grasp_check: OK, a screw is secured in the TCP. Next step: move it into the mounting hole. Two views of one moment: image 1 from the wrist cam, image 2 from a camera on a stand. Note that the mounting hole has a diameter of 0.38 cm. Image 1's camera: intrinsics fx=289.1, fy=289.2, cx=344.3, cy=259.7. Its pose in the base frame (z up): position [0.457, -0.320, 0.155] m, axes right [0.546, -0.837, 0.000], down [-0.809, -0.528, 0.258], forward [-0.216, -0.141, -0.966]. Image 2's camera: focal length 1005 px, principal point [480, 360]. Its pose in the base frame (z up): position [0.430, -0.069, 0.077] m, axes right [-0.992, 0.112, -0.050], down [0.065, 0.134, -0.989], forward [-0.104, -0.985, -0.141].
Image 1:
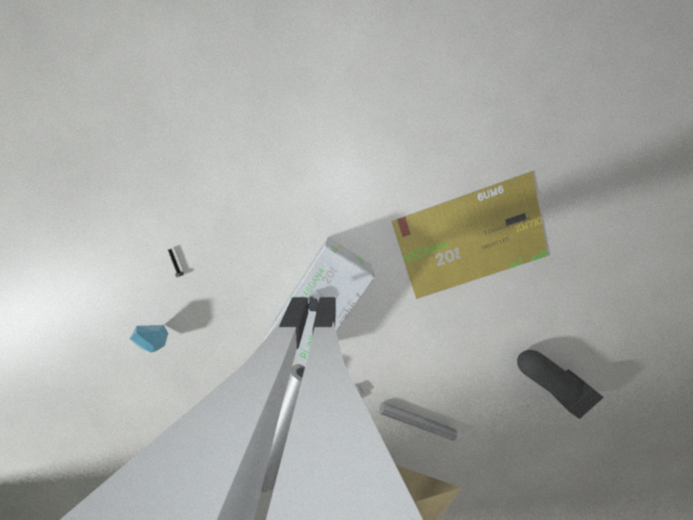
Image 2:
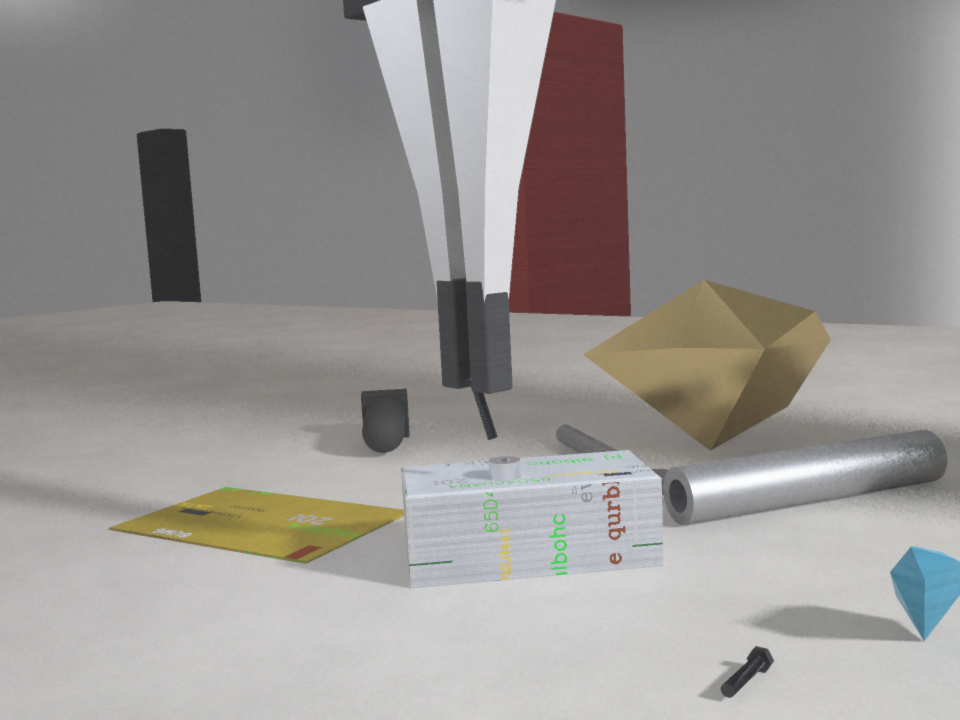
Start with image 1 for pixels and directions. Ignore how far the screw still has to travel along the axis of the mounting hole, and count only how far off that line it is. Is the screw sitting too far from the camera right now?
No
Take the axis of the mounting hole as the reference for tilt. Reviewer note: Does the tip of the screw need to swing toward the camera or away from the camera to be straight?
The tip needs to swing 13° toward the camera.
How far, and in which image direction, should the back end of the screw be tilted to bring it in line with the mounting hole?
6° to the left
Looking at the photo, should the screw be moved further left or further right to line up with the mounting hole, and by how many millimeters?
Further right, 1.8 mm
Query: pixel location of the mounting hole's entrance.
[314, 301]
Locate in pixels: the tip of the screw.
[311, 299]
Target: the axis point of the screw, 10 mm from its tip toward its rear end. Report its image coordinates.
[312, 303]
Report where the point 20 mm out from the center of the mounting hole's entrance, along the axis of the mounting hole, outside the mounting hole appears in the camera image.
[310, 318]
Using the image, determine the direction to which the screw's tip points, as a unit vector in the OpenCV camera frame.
[-0.16, -0.06, 0.99]
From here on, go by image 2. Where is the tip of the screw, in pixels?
[492, 438]
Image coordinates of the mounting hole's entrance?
[504, 460]
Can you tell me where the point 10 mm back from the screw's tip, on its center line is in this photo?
[481, 403]
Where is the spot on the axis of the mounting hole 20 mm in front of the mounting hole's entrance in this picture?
[500, 389]
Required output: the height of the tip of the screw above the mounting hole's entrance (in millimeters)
7.1 mm
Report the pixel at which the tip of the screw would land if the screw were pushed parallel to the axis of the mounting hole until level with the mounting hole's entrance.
[494, 463]
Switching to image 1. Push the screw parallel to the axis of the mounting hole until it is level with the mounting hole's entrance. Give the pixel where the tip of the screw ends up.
[313, 293]
